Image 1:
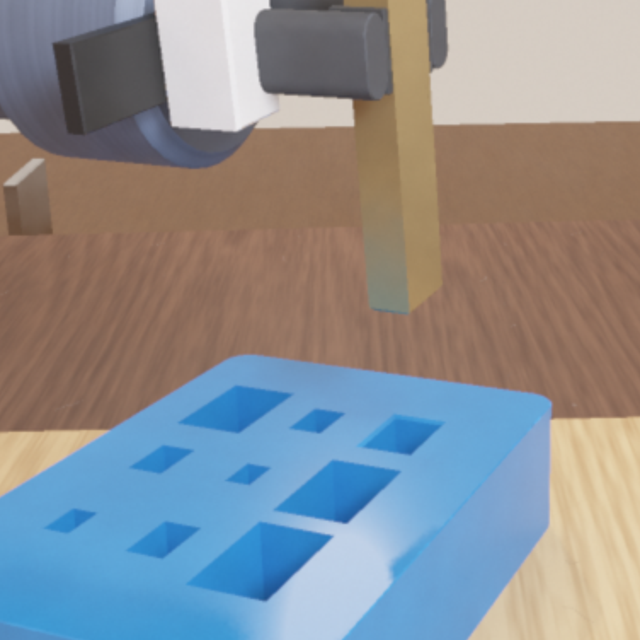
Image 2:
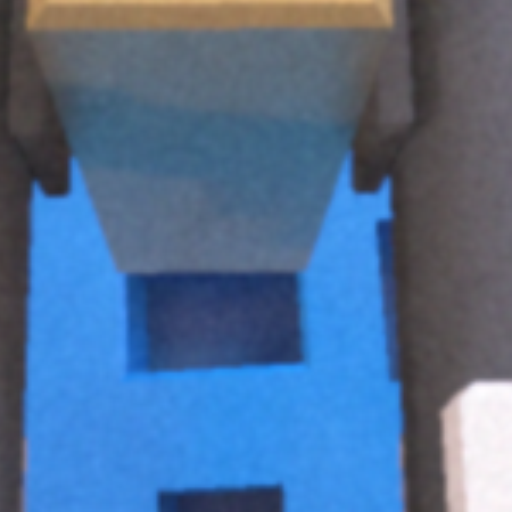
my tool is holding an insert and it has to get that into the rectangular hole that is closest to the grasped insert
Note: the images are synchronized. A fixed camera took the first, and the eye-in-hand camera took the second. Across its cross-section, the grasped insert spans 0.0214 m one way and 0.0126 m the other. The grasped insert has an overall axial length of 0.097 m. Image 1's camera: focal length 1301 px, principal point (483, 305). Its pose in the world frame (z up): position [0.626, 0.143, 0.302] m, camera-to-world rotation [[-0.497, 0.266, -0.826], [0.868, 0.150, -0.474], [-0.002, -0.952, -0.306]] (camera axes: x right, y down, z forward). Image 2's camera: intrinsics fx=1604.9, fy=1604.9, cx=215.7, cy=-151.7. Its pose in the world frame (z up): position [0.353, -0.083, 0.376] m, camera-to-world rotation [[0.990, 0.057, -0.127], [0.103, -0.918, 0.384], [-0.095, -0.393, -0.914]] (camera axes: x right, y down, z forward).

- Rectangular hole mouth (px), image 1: (401, 433)
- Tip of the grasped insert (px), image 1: (406, 300)
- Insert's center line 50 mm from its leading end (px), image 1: (394, 128)
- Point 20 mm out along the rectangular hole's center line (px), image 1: (400, 371)
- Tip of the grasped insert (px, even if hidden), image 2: (211, 217)
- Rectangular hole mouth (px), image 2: (211, 310)
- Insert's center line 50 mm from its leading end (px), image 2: (210, 111)
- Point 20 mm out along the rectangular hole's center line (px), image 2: (196, 289)
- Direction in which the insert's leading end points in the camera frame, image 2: [0.00, 0.39, 0.92]
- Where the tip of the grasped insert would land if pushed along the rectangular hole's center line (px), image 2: (241, 274)
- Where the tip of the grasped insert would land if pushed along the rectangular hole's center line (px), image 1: (409, 441)
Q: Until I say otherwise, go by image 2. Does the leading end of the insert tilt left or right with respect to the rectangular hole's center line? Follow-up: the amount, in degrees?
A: Left, 6°
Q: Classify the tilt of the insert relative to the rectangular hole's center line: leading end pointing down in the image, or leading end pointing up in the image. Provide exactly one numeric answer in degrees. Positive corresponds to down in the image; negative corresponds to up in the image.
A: 0
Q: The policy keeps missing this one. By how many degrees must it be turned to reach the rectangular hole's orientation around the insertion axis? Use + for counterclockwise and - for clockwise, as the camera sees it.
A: 2°
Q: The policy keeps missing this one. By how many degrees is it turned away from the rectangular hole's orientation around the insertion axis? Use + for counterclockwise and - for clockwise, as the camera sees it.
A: -2°
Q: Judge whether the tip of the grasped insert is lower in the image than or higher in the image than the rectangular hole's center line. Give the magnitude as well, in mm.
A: Higher, 4.8 mm
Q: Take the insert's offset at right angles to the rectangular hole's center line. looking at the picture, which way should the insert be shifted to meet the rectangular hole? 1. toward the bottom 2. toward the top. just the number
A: 1
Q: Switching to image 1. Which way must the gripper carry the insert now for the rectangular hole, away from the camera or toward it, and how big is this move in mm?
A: Away from the camera, 6.0 mm.
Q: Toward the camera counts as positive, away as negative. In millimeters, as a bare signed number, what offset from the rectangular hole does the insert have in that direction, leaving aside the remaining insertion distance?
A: 6.0
